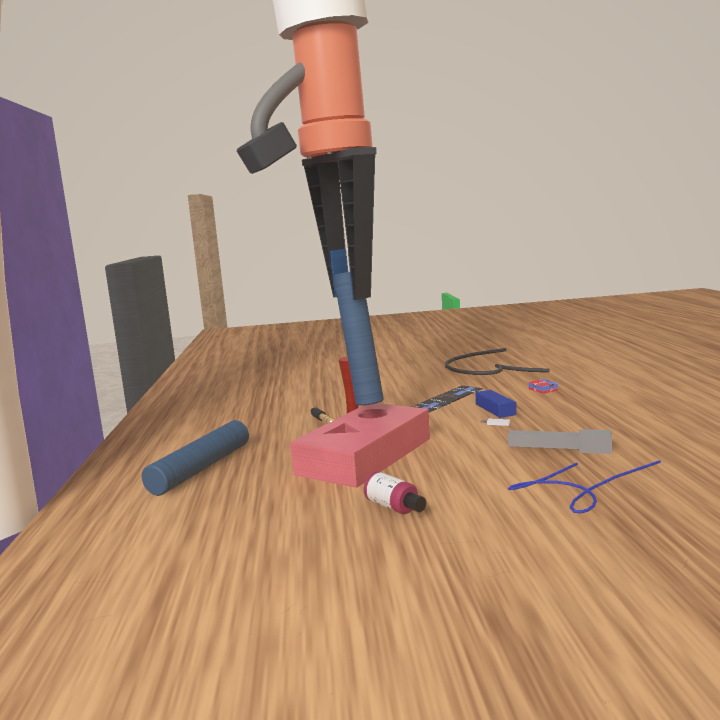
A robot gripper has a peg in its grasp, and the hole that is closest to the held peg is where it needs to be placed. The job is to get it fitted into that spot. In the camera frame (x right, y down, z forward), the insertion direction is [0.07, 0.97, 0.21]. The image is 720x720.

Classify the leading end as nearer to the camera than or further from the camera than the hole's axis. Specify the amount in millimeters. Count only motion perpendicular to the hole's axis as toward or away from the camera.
Hard to tell from this view: probably between 10 mm nearer and 4 mm further. I'd look again from closer, or from another side.
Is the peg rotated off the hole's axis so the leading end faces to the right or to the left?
right
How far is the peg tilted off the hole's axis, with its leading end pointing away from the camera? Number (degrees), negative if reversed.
-8
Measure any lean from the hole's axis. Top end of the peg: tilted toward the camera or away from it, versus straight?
Away
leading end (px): (370, 402)
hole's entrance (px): (372, 413)
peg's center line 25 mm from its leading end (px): (365, 376)
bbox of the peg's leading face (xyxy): [357, 400, 382, 405]
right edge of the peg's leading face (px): (382, 400)
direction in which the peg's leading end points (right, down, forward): [0.17, 0.98, 0.07]
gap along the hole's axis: 10 mm
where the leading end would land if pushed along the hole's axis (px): (370, 413)
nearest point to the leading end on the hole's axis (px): (372, 402)
